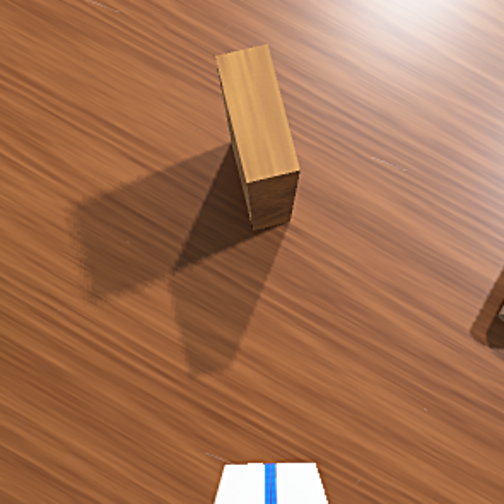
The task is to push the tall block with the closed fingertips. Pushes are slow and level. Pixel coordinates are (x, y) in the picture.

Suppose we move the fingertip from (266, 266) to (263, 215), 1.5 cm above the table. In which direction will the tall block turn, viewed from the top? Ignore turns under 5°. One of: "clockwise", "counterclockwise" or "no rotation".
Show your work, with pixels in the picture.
In the picture, it goes mostly up.
The center of mass is at (259, 153). Projected to the push's height, it's at (260, 173).
The push's line passes through the center of mass.
Pushing up, through the center of mass, slides it with almost no turn.
Answer: no rotation
